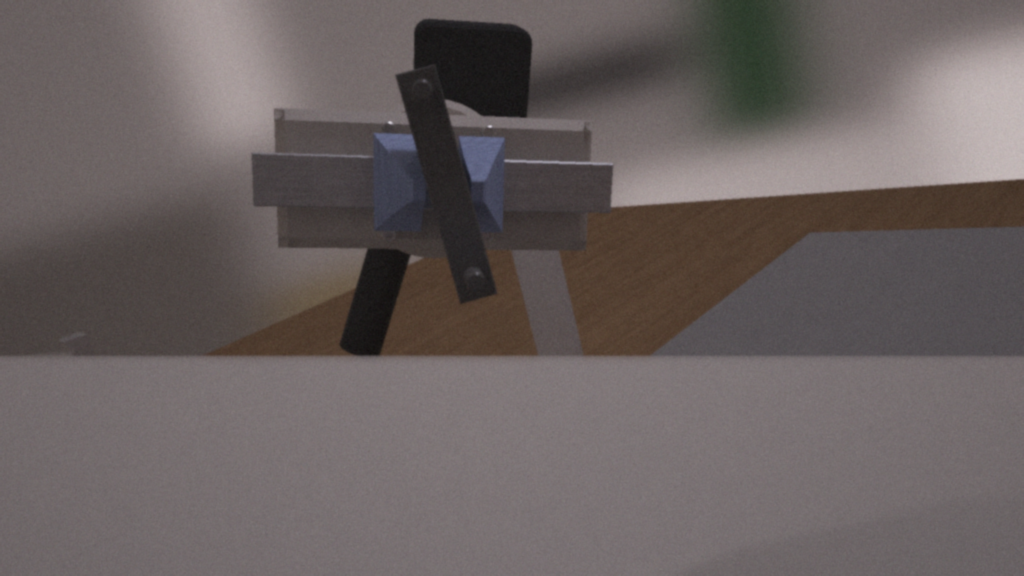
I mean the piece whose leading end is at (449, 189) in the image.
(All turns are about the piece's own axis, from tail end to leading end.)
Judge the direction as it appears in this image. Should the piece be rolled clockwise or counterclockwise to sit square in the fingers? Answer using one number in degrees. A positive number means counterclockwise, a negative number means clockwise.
-16
